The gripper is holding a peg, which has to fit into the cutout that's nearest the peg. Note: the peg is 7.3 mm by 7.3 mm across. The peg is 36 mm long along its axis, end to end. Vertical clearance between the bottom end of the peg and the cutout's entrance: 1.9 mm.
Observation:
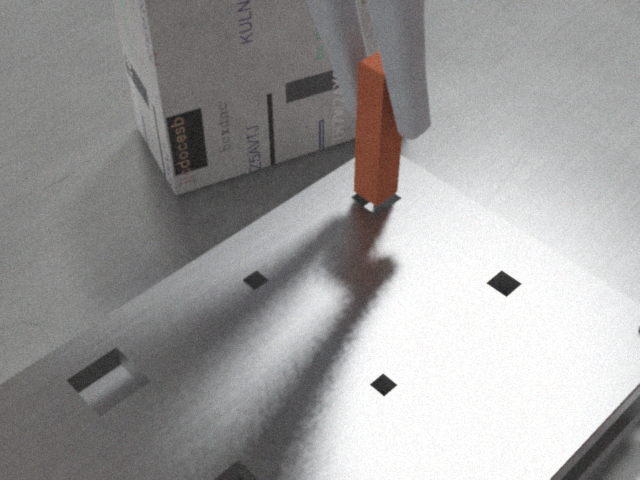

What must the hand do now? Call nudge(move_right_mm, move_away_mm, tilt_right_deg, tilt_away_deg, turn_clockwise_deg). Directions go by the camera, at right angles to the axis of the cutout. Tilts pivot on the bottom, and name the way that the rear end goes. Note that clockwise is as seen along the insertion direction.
nudge(0.3, 0.3, 0, 0, 0)
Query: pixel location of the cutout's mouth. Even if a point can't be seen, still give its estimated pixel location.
[376, 197]
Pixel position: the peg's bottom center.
[375, 192]
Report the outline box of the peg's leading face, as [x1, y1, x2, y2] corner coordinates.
[353, 178, 397, 207]
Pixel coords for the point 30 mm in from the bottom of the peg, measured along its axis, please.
[381, 86]
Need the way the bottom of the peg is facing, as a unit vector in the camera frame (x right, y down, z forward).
[0.00, 0.71, 0.71]
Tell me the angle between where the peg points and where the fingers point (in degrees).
13°
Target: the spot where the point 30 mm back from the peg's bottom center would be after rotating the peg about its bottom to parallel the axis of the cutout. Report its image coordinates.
[381, 86]
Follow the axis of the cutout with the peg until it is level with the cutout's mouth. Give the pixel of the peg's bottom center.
[375, 198]
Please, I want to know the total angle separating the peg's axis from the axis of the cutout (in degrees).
0°
